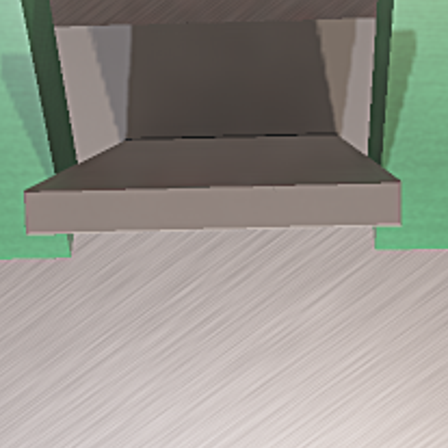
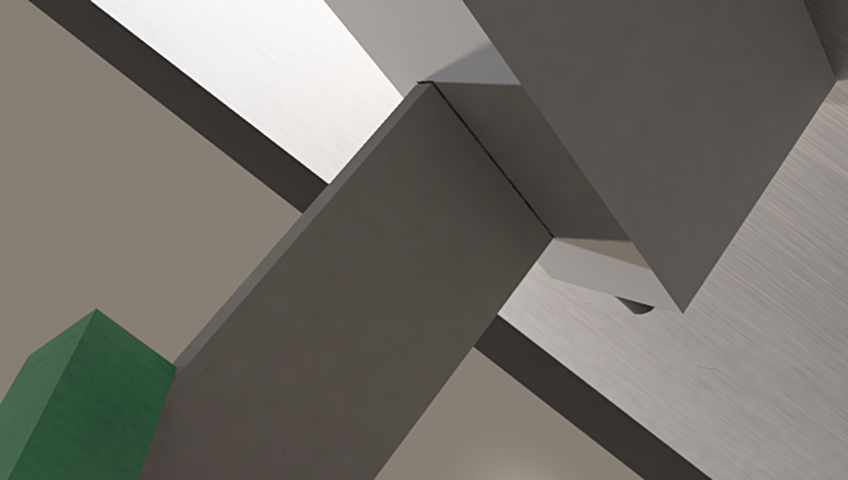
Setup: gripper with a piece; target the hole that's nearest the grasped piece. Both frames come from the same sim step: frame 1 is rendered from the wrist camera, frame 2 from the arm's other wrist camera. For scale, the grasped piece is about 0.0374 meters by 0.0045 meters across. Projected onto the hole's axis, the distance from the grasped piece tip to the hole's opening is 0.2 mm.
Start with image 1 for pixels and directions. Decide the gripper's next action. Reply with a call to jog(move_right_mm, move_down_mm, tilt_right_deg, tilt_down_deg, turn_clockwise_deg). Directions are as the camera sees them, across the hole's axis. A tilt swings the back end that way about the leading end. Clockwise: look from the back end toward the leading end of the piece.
jog(0.0, -0.1, 0, 0, 0)
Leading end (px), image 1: (231, 150)
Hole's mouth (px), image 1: (231, 149)
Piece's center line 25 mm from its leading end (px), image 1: (228, 159)
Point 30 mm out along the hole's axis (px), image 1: (227, 161)
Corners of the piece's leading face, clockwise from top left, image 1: (125, 140), (337, 134), (337, 160), (126, 165)
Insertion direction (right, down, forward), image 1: [0.02, -0.13, 0.99]
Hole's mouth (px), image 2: (490, 164)
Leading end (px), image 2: (489, 165)
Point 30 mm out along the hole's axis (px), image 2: (380, 301)
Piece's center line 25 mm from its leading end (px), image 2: (398, 278)
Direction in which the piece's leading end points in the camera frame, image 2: [0.60, -0.75, 0.26]
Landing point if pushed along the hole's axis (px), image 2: (489, 164)
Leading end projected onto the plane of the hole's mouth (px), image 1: (231, 150)
